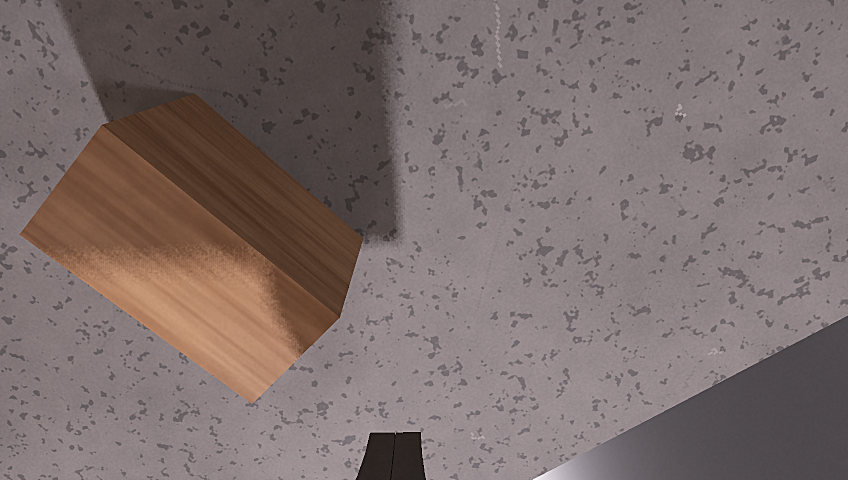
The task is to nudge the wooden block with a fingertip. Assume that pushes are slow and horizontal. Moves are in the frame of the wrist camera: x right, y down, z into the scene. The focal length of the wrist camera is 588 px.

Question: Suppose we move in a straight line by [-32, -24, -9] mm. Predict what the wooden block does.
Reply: It slides, and turns clockwise by about 10° (seen from above).
